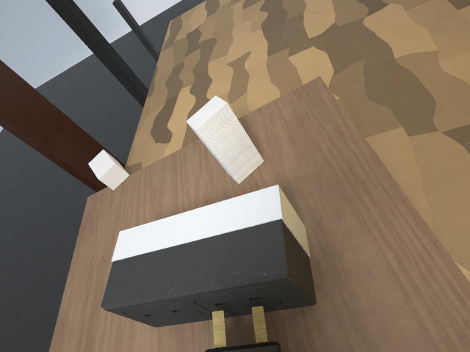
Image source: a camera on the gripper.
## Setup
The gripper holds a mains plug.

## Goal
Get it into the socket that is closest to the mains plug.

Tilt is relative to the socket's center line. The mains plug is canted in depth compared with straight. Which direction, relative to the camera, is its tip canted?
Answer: Toward the camera
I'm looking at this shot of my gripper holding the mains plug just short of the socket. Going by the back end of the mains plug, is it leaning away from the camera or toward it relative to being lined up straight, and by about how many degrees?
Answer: Away from the camera, 12°
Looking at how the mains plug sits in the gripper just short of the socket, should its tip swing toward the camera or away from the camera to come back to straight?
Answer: Its tip should swing 12° away from the camera.
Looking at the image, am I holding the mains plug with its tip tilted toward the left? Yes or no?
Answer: Yes
